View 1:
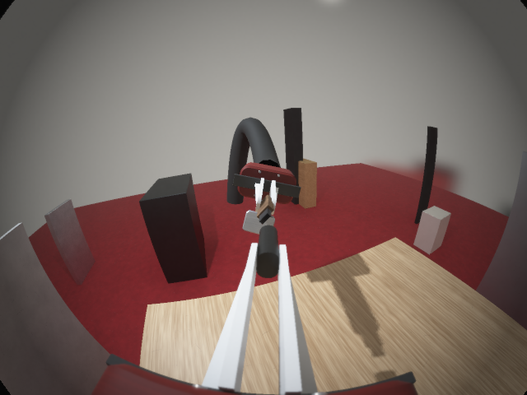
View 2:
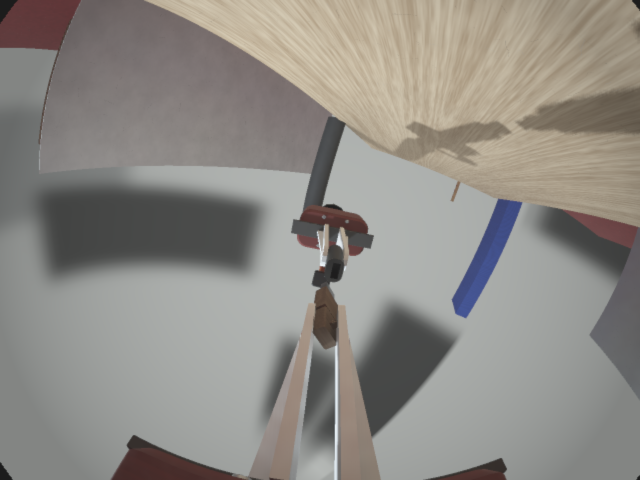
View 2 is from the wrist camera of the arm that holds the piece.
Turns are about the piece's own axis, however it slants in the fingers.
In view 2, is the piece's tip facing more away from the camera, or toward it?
away

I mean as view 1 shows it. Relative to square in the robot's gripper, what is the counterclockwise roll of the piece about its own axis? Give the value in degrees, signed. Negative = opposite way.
-31

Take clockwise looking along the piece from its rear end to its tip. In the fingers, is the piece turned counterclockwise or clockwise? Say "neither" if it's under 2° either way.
counterclockwise
